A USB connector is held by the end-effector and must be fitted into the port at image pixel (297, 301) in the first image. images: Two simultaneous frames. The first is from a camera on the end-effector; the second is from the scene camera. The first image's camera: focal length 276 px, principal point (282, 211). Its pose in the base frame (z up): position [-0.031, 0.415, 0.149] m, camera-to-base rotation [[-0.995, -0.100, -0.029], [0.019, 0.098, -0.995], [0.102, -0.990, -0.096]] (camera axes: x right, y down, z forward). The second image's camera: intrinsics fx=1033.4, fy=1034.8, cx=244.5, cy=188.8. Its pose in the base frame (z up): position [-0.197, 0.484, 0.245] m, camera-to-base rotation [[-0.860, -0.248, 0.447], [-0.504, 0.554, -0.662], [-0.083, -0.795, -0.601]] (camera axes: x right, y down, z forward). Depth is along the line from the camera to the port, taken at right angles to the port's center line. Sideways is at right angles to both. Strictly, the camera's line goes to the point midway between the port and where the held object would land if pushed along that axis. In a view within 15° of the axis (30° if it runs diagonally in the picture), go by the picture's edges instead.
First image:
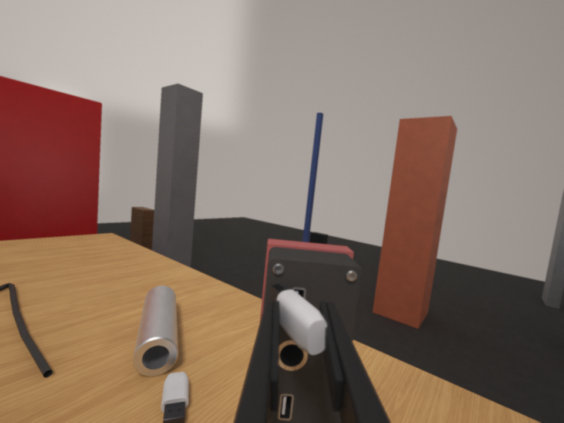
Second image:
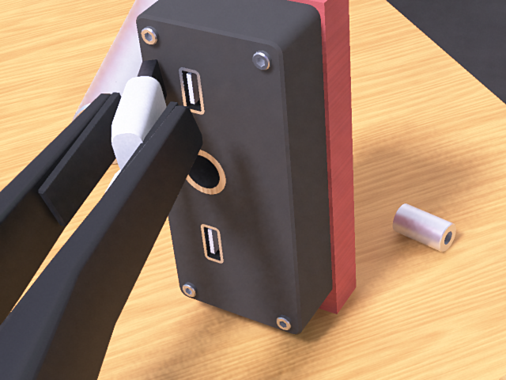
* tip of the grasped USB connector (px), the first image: (275, 296)
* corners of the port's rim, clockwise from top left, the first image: (293, 289), (304, 289), (301, 314), (291, 313)
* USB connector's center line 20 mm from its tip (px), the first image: (294, 315)
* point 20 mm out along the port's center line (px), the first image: (301, 322)
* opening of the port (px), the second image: (191, 91)
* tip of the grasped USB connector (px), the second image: (154, 78)
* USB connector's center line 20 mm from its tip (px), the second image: (142, 116)
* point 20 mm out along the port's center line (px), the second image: (151, 127)
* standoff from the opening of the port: 0.0012 m
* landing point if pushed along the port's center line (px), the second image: (157, 76)
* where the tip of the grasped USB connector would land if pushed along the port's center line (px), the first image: (275, 295)

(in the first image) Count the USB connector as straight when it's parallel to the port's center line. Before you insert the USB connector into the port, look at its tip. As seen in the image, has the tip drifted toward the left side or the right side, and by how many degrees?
The left side, 24 degrees

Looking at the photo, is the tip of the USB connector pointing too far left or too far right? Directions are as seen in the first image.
It's pointing too far left.

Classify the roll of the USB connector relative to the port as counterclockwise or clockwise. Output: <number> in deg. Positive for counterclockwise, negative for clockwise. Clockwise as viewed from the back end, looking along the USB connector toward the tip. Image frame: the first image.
6

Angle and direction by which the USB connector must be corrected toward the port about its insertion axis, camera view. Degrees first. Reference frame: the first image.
6° clockwise

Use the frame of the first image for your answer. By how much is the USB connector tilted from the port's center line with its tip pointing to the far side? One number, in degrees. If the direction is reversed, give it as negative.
-5

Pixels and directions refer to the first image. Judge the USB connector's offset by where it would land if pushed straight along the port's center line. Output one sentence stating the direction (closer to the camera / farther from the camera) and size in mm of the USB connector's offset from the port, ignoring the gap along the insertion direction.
The USB connector is 4.4 mm closer to the camera.

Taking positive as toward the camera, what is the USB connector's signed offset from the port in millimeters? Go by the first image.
+4.4 mm
